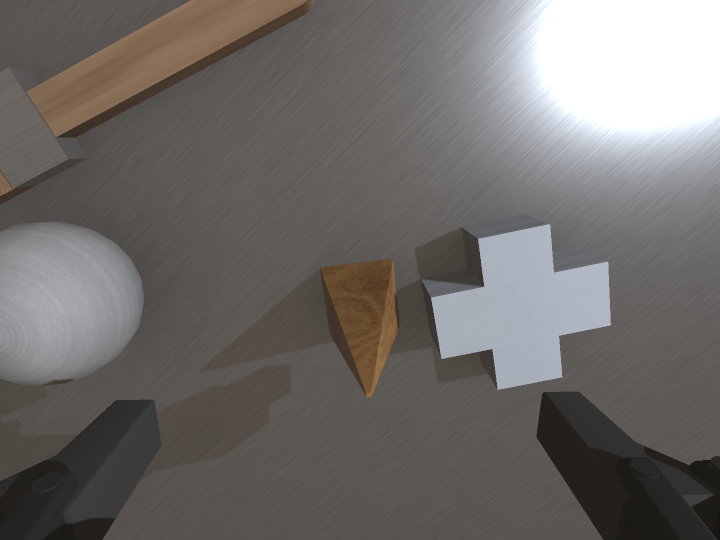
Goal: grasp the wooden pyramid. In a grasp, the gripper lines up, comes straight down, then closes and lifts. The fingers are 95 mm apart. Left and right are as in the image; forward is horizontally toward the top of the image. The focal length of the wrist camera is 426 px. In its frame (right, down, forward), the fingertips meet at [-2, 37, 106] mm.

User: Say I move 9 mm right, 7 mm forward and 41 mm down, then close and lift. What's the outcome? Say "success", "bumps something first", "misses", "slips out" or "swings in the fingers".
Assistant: success

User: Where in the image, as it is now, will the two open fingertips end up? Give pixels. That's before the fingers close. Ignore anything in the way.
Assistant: [234, 326] and [514, 322]

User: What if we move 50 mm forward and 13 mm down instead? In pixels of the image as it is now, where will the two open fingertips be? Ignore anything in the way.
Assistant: [153, 215] and [540, 212]
